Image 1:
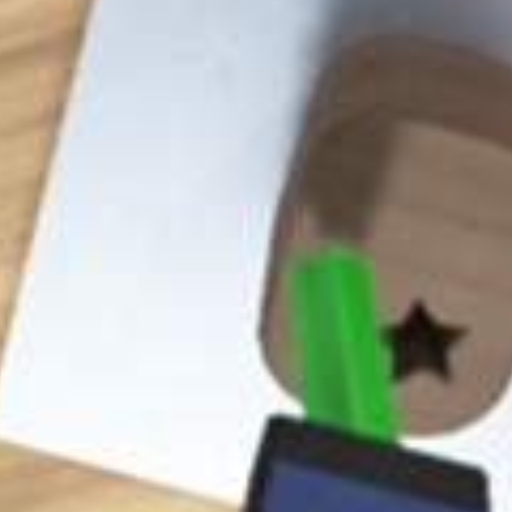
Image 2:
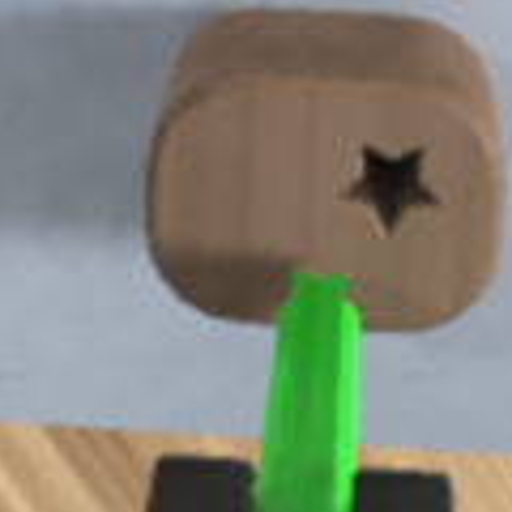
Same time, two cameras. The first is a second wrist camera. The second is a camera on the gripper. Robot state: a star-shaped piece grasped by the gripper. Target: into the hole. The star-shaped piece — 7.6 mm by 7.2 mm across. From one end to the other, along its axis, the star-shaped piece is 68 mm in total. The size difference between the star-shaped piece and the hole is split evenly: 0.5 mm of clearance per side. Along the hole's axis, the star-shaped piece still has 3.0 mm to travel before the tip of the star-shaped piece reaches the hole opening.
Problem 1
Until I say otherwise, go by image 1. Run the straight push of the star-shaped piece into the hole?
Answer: No. Swing the star-shaped piece's back end 6° left, pivoting on its leading end. Shift the star-shaped piece 9.1 mm right and 8.6 mm away from the camera. Then push it straight in.
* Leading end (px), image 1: [327, 273]
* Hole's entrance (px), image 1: [419, 344]
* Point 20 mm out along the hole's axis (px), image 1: [421, 449]
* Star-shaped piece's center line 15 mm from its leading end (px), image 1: [338, 348]
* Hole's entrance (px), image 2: [389, 186]
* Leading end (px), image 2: [318, 301]
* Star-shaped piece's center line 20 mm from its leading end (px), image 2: [312, 381]
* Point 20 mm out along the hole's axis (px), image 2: [392, 277]
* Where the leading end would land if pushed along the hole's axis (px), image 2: [319, 287]
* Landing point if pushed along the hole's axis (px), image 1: [328, 259]
